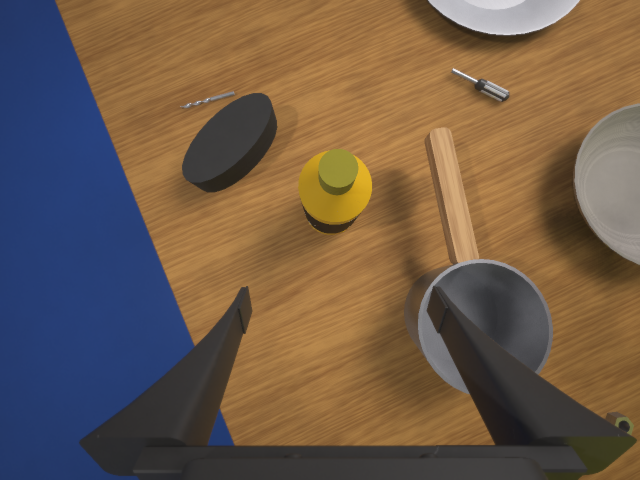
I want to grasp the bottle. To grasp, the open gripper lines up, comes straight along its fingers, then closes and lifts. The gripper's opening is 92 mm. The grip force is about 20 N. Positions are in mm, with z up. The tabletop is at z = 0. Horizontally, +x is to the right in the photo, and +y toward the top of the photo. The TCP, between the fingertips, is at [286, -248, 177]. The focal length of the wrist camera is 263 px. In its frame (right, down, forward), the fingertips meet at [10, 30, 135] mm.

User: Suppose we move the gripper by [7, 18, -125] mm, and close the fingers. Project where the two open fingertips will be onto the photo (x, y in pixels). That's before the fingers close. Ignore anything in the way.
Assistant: [291, 264] and [383, 264]

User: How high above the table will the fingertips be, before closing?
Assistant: 52 mm

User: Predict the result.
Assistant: The fingers miss it, and close on air.
